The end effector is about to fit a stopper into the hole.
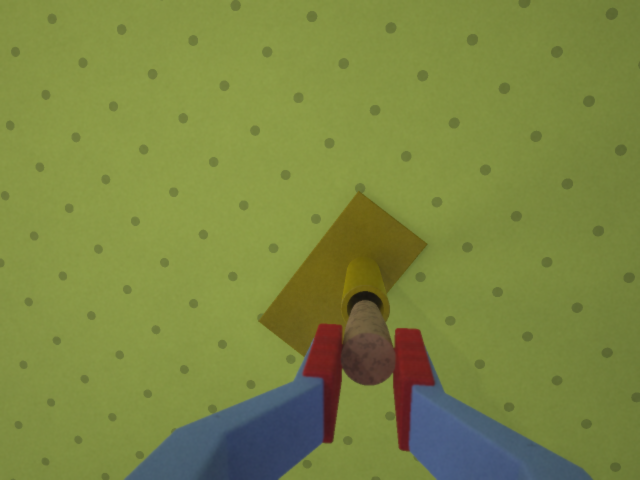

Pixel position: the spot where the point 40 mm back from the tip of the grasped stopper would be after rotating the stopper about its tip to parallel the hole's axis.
x=367, y=355
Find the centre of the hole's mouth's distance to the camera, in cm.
16.1 cm
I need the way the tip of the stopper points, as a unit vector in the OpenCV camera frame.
[0.10, -0.11, 0.99]
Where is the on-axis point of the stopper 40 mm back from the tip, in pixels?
x=368, y=356
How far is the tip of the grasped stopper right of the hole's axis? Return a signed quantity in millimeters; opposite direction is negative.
0.0
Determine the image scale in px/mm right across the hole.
2.4
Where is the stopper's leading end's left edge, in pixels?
x=351, y=314
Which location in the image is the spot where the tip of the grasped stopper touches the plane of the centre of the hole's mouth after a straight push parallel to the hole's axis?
x=365, y=309
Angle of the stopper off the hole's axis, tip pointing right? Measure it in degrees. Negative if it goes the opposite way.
0
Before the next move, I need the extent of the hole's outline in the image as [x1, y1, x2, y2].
[346, 291, 383, 326]
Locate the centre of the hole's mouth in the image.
x=365, y=309
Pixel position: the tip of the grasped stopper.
x=365, y=314
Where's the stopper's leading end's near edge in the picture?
x=364, y=300
